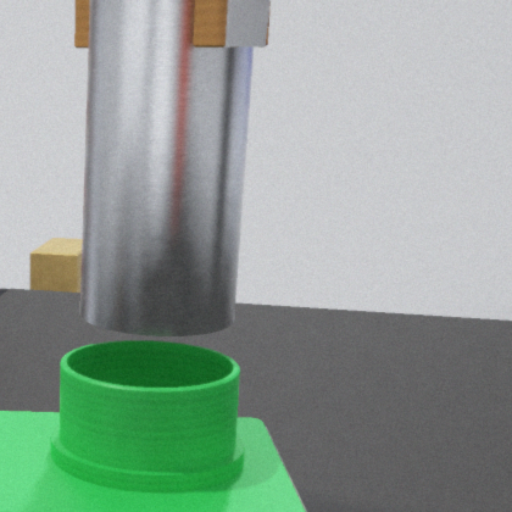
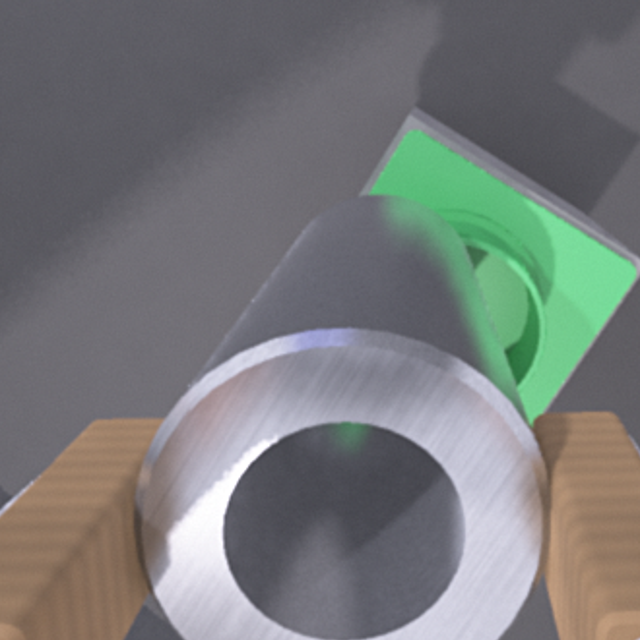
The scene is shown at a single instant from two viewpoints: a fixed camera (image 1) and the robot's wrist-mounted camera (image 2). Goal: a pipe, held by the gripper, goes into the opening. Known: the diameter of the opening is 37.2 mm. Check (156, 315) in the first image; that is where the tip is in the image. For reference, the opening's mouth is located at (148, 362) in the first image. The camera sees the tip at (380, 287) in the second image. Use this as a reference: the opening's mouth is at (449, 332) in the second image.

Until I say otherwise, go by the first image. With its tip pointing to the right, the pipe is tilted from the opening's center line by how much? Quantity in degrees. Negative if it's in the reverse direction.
-1
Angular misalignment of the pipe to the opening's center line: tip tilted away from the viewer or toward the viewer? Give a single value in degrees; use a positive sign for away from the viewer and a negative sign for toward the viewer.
1
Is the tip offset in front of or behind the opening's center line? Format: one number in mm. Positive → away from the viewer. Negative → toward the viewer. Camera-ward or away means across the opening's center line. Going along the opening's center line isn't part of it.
17.9
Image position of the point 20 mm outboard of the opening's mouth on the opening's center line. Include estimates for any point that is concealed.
(152, 276)
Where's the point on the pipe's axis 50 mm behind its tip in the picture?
(167, 103)
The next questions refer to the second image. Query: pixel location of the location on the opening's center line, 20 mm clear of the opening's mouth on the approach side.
(453, 370)
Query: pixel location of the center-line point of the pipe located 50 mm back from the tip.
(363, 402)
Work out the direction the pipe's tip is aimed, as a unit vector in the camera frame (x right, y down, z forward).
[-0.04, -0.16, 0.99]
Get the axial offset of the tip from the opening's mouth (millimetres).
6.7 mm
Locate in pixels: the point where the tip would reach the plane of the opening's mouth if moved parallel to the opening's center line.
(382, 277)
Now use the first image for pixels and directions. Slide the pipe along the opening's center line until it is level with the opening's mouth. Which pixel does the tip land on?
(155, 342)
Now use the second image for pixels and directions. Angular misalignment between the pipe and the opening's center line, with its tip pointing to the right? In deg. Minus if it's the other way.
-1
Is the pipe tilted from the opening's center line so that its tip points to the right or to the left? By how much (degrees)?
Left, 1°
